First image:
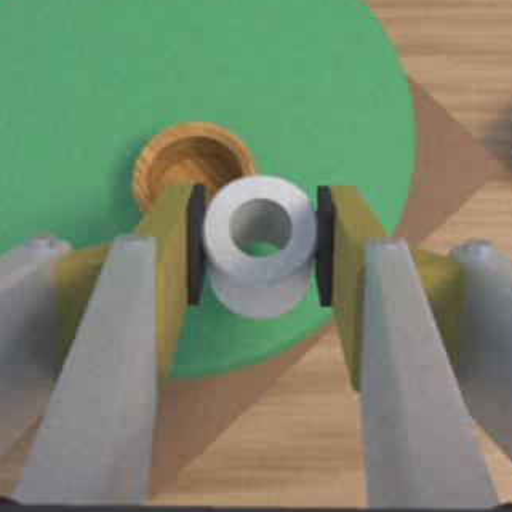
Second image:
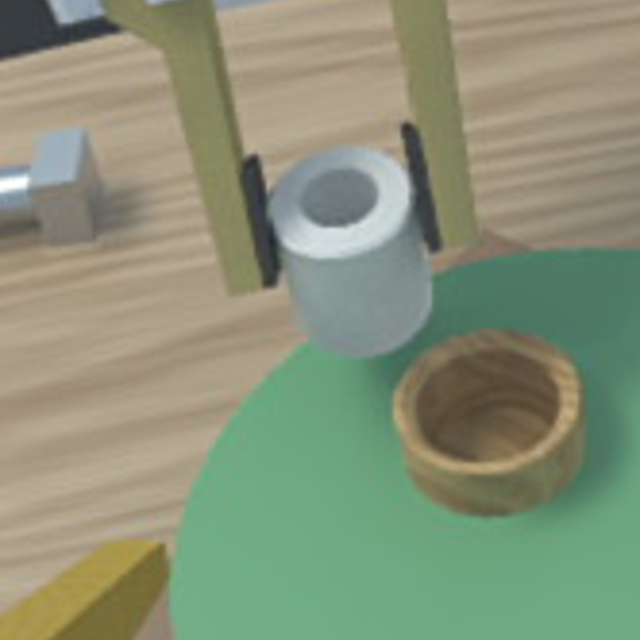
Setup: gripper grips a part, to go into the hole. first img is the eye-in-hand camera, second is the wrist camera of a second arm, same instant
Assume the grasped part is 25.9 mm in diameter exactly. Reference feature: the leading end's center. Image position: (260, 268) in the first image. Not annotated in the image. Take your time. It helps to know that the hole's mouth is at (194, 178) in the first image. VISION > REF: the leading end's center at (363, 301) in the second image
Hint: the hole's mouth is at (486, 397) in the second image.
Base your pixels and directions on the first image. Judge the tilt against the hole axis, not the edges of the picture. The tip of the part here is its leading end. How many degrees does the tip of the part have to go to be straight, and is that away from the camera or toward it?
5°, away from the camera

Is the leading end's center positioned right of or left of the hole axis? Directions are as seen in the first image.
right

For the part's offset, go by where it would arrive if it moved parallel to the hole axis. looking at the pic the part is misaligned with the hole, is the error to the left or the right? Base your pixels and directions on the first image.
to the right

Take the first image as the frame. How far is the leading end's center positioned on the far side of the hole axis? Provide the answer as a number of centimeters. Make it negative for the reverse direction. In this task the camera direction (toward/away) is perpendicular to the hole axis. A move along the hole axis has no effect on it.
-2.8
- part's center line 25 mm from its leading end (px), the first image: (260, 233)
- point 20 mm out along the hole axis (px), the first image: (187, 151)
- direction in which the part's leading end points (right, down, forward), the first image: [-0.01, 0.41, 0.91]
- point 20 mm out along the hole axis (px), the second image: (474, 320)
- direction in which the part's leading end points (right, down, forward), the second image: [0.01, 0.61, 0.79]
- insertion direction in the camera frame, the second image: [0.03, 0.69, 0.73]
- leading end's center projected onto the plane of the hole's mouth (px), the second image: (367, 317)
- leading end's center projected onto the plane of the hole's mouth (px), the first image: (260, 272)

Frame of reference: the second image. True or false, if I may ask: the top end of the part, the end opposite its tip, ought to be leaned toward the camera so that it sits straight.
False

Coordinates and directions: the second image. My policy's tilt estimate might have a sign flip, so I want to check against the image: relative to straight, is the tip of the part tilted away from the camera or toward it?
The tip is tilted away from the camera.
